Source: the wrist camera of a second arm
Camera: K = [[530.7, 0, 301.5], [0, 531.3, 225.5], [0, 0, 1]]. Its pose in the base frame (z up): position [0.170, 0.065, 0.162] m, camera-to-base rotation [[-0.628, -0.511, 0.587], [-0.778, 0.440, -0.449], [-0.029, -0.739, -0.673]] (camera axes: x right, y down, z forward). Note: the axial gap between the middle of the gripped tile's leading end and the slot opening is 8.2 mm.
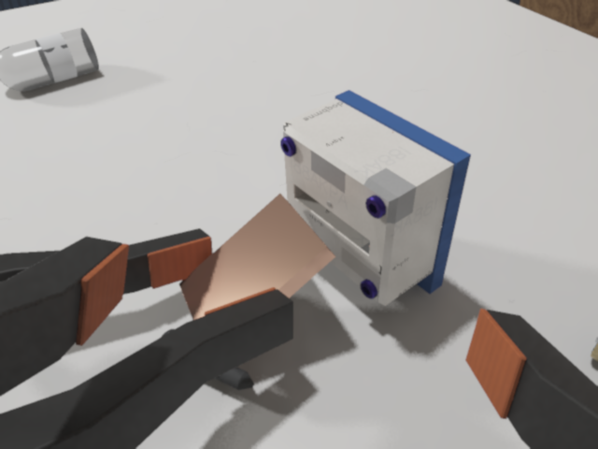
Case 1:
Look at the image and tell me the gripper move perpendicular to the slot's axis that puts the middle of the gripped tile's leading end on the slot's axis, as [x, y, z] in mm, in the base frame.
[-2.1, 0.0, -1.5]
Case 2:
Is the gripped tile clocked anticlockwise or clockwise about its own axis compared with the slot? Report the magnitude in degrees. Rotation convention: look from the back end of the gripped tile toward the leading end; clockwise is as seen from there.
12.6° anticlockwise
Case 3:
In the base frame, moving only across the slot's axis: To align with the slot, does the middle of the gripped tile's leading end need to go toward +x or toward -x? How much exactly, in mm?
2.1 mm -x
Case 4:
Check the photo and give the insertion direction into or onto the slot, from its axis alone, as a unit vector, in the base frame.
[0.00, -1.00, 0.00]
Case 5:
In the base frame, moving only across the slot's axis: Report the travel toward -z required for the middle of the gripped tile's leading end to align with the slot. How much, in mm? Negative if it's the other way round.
1.5
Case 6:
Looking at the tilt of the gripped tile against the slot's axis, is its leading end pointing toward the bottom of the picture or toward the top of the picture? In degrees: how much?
12.1° up
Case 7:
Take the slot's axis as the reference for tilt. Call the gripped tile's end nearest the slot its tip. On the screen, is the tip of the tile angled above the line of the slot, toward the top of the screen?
Yes
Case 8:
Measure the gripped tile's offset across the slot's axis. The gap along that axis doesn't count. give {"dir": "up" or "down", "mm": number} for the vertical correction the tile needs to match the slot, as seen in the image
{"dir": "down", "mm": 2.6}
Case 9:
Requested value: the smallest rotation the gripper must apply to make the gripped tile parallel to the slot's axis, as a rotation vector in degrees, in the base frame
[29, 0, 9]
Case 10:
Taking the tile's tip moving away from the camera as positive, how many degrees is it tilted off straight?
-28.1°
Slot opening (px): [329, 218]
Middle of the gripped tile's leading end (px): [306, 222]
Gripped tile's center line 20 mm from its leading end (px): [259, 263]
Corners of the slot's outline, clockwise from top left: [294, 184], [369, 241], [368, 255], [294, 198]
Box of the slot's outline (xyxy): [294, 184, 369, 255]
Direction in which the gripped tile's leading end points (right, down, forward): [0.75, -0.67, -0.02]
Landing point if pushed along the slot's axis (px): [325, 211]
